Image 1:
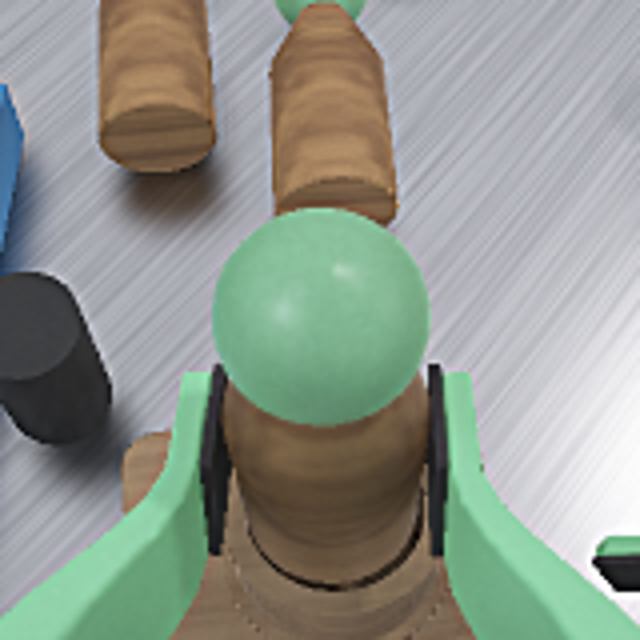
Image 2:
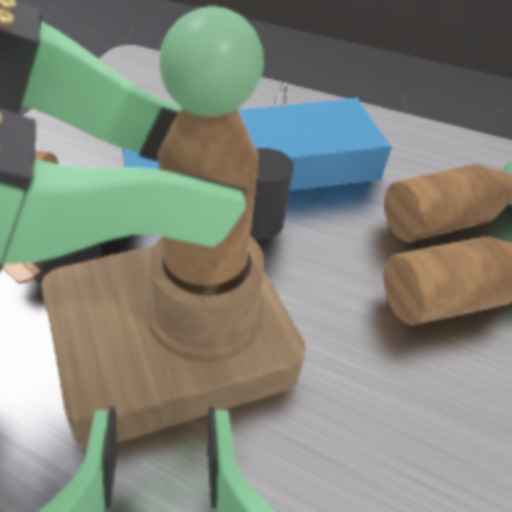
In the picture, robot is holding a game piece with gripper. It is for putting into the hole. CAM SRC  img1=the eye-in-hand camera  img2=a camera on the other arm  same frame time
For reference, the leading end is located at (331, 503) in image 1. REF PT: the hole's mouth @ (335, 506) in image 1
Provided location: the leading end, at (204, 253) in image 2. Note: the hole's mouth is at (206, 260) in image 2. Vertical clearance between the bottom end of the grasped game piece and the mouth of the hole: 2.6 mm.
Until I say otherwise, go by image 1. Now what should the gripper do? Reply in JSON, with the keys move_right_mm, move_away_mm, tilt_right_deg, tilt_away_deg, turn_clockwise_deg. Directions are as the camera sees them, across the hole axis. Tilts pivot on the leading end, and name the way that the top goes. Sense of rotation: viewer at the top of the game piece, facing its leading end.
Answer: {"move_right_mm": 0.5, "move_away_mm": 0.4, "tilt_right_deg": 0, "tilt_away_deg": 0, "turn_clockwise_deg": 0}
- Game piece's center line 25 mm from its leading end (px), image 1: (327, 440)
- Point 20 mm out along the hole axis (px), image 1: (332, 458)
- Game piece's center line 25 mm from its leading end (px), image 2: (207, 186)
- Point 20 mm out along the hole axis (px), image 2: (208, 209)
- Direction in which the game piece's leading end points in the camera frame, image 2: [0.02, 0.70, 0.72]
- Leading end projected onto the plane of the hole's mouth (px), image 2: (204, 259)
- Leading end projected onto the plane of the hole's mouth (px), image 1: (331, 509)
